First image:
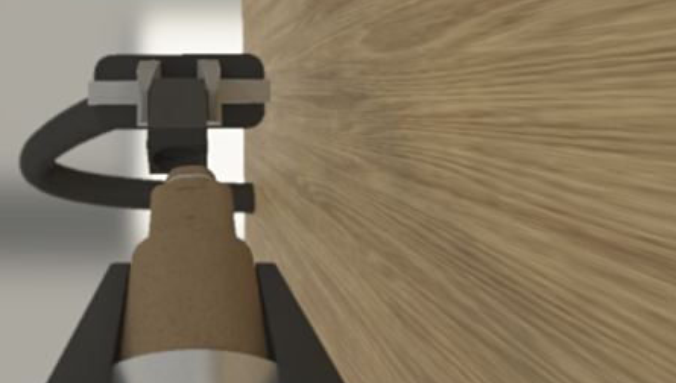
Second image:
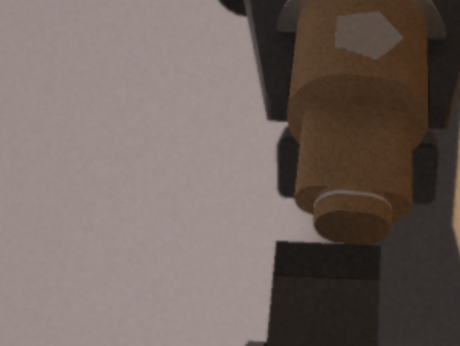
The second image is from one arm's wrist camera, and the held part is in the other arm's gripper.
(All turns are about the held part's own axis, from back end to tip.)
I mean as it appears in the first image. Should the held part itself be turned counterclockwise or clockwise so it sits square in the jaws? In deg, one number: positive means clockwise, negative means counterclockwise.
4
